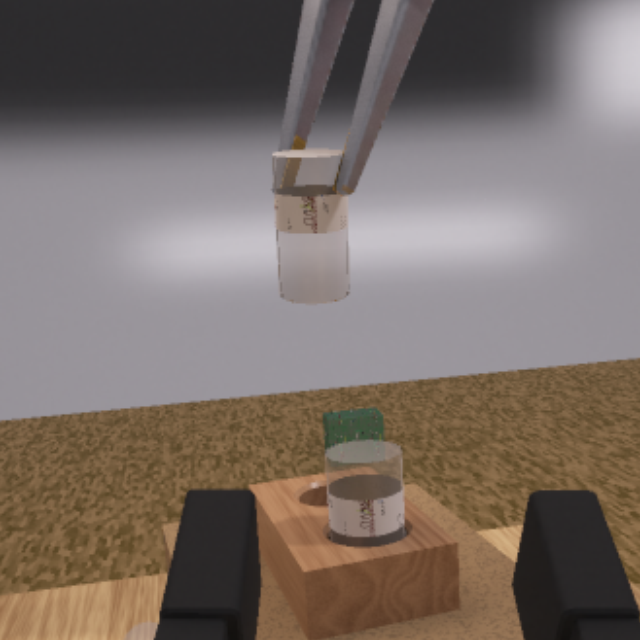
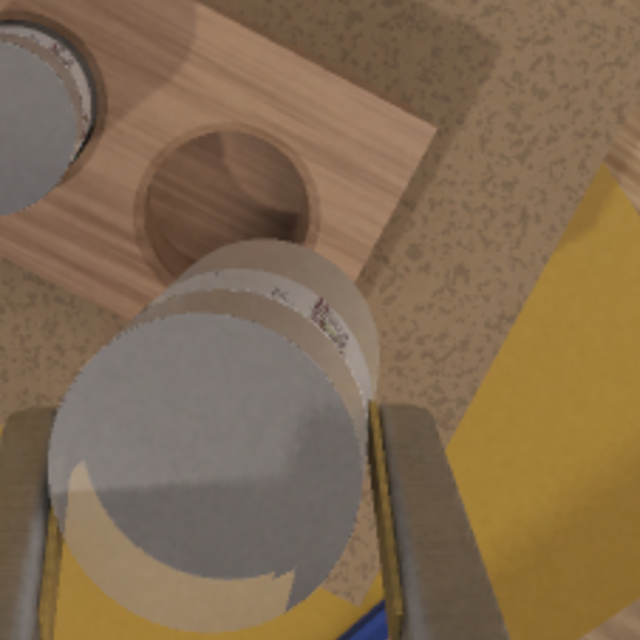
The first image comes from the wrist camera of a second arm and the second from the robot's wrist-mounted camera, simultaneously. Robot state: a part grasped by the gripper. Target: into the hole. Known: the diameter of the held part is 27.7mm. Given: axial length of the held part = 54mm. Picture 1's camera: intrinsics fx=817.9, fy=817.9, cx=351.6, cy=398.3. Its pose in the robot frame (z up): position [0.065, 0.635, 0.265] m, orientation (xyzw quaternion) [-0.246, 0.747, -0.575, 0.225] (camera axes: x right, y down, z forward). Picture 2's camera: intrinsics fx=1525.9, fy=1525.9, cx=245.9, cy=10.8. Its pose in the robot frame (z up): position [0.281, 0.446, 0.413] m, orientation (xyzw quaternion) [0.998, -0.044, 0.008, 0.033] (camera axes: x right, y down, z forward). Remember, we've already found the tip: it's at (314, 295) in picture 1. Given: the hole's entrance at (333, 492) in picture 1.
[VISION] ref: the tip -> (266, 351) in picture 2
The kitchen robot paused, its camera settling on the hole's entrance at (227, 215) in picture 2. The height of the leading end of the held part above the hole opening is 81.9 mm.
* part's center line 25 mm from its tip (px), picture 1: (312, 232)
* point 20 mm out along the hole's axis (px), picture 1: (330, 446)
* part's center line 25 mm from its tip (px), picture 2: (242, 397)
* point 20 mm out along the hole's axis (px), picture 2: (227, 240)
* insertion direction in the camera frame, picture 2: [-0.02, -0.06, 1.00]
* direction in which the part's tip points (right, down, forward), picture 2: [0.11, 0.03, 0.99]
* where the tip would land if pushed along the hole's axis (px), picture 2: (251, 217)
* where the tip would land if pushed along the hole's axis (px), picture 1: (327, 490)
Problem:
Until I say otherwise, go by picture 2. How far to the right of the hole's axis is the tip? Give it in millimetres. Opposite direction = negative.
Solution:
4.3
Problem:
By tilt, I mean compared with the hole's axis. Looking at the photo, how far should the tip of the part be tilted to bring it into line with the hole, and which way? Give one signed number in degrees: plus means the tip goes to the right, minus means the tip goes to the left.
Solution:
-8°
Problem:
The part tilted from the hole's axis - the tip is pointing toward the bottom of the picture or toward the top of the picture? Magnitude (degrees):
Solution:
5° down
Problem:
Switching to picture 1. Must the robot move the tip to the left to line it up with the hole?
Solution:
no
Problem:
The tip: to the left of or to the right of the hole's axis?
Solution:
left
